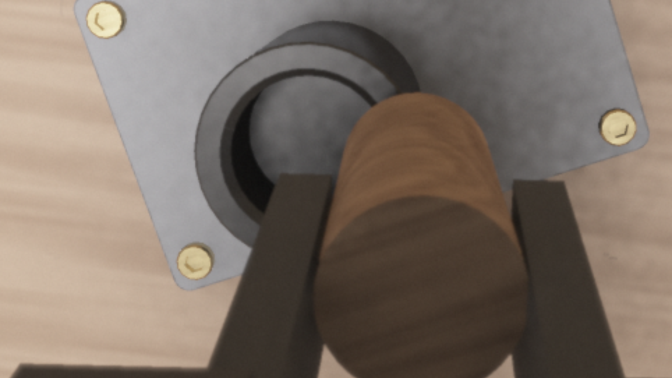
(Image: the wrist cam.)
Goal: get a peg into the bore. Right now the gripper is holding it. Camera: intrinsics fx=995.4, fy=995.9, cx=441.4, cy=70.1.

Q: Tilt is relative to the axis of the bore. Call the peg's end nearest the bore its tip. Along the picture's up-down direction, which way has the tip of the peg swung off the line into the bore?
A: Upward
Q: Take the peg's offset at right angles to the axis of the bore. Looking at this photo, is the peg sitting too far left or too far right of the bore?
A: It's sitting too far right.
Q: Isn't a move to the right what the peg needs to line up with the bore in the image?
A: No
